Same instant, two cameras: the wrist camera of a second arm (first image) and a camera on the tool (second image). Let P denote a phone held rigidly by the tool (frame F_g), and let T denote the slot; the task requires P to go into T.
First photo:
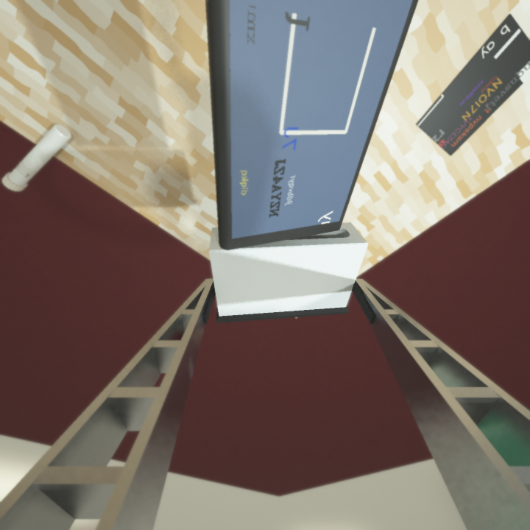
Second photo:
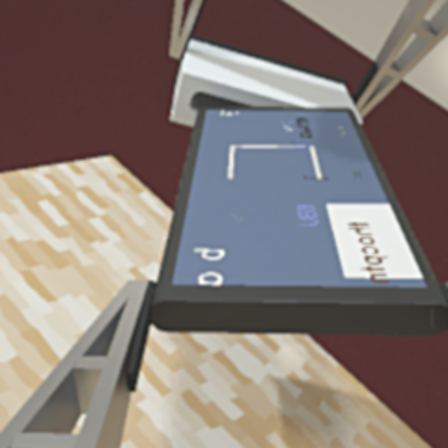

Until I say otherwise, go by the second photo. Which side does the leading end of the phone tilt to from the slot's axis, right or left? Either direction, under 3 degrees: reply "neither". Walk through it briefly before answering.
Leading end at (275, 117)
50 mm back along its center line: (282, 175)
If it were straight, that would be at (289, 185)
The difference has a component of 5.0 px left
At about 3.7 px/mm, that's 5.0 / 3.7 = 1.4 mm
Its tail end leans asin(1.4 / 50) = 2° that way, so its leading end points right
=> neither
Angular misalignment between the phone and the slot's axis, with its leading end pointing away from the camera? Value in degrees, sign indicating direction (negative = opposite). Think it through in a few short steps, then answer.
If it were straight, the phone would be seen about 22° from end-on
It's seen about 18° from end-on
Its tail end leans 22 - 18 = 4° closer to the camera, so its leading end points farther from the camera
=> 4
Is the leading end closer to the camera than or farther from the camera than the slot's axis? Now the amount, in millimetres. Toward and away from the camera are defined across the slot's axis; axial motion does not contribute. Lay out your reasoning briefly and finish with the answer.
The second photo: leading end at (275, 117), slot at (267, 121)
The first photo: leading end at (284, 234), slot at (287, 234)
Let g be the gap along the axis, d the offset away from the second photo's camera, and s the offset to the right in the second photo
s ≈ 3.1 mm
In the second photo it looks -0.9 mm out along the axis: 0.38 g + 0.93 d - 0.02 s = -0.9
In the first photo it looks -0.1 mm out along the axis: 0.86 g + 0.39 d - 0.35 s = -0.1
Solving: g = 1.9 mm, d = -1.7 mm
=> 1.7 mm closer
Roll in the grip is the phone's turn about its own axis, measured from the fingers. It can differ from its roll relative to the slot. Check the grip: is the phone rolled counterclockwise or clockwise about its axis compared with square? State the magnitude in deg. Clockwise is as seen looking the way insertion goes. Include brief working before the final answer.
Across its leading end, its midline runs from (197, 116) to (354, 118)
Square in the fingers, that would run from (197, 116) to (354, 118)
So it's rolled about 0°
=> 0 degrees
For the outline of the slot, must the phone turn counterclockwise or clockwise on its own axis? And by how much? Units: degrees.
16 degrees clockwise
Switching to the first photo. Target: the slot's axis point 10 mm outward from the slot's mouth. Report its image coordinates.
(289, 213)
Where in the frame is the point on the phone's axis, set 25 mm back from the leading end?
(294, 173)
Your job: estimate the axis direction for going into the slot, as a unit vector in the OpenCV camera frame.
[-0.02, 0.78, 0.63]
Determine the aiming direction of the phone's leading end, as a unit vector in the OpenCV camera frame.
[-0.08, 0.75, 0.66]
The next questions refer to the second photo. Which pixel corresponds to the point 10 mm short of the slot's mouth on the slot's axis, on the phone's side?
(269, 133)
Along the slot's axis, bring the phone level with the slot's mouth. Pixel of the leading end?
(275, 115)
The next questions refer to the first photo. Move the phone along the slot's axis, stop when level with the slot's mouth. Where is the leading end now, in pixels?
(283, 238)
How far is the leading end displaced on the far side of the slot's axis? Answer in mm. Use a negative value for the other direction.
-3.3
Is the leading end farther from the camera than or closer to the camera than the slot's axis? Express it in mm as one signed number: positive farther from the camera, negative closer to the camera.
-3.3
